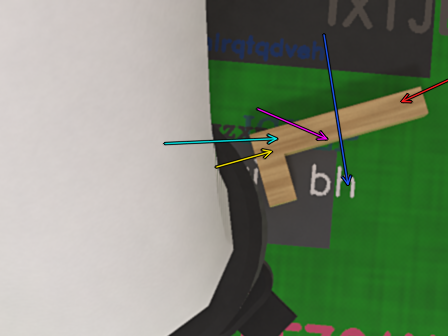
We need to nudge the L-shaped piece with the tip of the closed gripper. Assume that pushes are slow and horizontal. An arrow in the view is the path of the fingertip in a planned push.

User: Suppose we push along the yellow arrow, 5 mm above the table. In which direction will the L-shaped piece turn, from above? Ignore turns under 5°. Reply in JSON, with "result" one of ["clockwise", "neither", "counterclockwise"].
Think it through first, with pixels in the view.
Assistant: The push goes from [216, 167] to [271, 151].
In the view, it goes mostly right.
The center of mass is at [325, 137].
The push's line passes through the center of mass.
Pushing right, through the center of mass, slides it with almost no turn.
Answer: {"result": "neither"}
